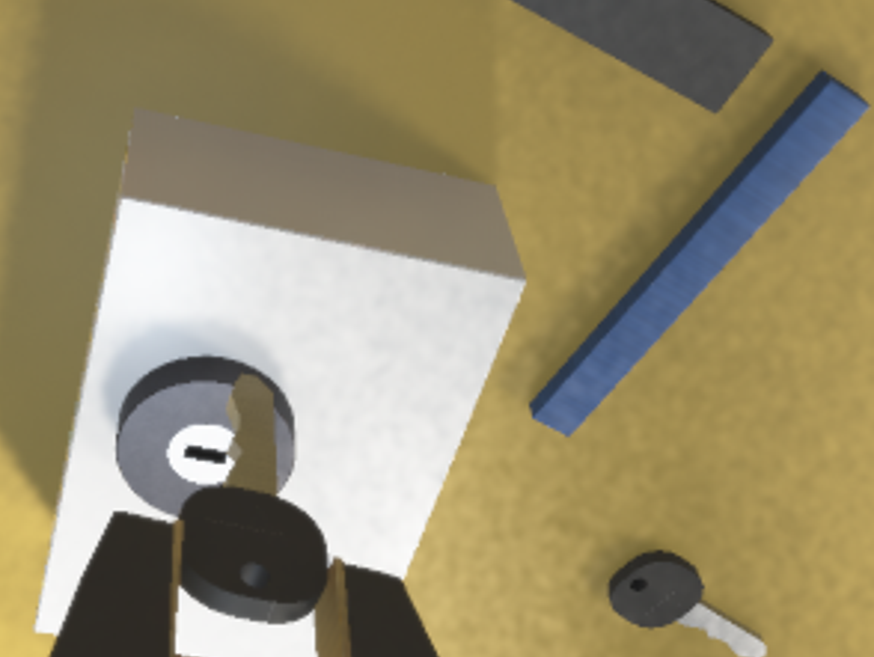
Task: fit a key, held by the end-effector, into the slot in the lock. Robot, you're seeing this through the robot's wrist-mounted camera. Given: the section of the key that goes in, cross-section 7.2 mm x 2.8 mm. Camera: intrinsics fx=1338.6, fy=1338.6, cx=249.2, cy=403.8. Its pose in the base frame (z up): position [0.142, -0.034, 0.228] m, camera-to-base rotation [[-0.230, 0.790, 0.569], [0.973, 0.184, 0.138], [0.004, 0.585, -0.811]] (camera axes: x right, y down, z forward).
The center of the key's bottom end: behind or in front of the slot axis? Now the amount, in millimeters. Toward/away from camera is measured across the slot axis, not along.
In front, 32.1 mm
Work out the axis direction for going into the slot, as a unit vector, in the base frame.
[0.00, 0.00, -1.00]
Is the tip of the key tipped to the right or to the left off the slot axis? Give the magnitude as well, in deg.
Left, 1°
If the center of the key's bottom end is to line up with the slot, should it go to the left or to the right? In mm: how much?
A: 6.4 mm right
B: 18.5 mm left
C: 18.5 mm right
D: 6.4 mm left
D
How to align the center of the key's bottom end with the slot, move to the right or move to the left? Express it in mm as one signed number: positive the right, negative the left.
-6.4
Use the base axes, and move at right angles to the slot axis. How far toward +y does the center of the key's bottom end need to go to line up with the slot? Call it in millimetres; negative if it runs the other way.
0.3
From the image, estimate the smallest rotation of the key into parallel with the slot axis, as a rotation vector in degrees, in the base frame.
[1, -2, 0]
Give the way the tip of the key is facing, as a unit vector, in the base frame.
[-0.03, -0.02, -1.00]
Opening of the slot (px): (205, 454)
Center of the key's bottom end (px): (246, 382)
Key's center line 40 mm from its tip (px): (250, 576)
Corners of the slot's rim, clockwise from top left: (186, 443), (228, 451), (224, 465), (182, 457)
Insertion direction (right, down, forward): [0.00, -0.59, 0.81]
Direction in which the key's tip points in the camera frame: [-0.01, -0.62, 0.79]
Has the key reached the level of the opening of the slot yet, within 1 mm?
No
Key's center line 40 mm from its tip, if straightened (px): (247, 567)
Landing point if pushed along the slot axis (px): (246, 298)
